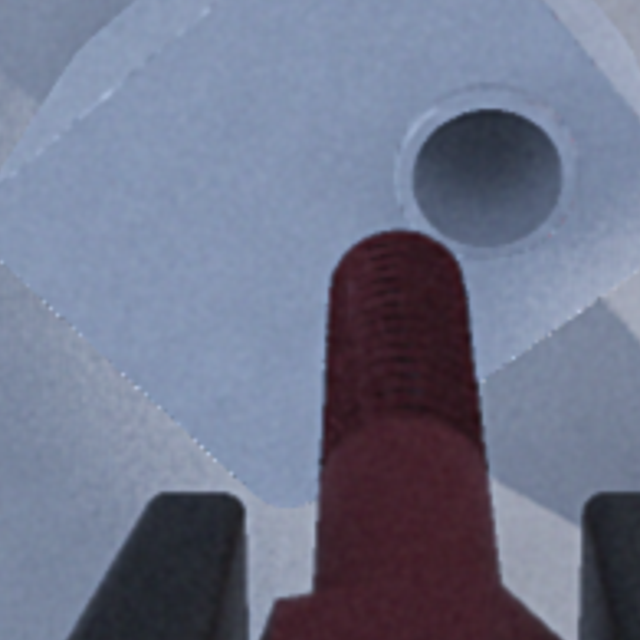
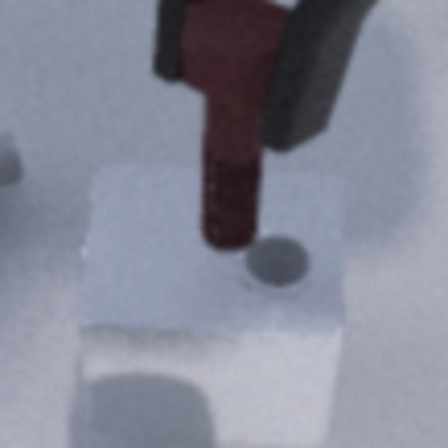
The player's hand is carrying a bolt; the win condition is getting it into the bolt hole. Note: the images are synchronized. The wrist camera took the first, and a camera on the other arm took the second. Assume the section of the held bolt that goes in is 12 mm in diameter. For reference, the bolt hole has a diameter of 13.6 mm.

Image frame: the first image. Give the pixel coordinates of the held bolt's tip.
(397, 287)
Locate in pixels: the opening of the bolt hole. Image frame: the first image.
(487, 179)
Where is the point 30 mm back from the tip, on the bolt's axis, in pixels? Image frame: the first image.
(405, 519)
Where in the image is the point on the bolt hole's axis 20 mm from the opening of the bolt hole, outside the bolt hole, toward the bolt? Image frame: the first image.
(504, 290)
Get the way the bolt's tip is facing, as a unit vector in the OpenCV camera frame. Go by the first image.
[-0.04, -0.41, 0.91]
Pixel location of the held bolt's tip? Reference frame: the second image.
(229, 232)
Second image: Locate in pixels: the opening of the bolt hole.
(277, 261)
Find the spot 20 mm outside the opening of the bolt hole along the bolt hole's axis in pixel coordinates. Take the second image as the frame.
(283, 195)
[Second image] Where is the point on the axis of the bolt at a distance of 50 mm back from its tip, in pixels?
(237, 47)
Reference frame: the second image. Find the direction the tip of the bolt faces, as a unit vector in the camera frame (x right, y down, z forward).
[0.04, 0.59, 0.81]
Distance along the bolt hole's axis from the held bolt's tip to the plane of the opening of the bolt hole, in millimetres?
8 mm
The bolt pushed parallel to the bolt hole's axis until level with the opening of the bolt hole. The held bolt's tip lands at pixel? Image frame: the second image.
(227, 257)
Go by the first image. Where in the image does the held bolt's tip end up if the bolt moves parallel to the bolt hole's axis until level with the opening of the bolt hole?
(397, 244)
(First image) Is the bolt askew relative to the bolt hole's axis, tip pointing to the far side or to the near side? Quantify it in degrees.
Near side, 0.8°
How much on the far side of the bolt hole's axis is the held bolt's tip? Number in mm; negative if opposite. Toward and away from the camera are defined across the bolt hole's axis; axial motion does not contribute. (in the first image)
6
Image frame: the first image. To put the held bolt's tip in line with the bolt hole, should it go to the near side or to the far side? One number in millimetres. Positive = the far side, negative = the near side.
-6
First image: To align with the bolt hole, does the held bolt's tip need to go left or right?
Right
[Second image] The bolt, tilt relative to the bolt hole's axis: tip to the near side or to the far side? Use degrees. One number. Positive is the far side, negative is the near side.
1.1
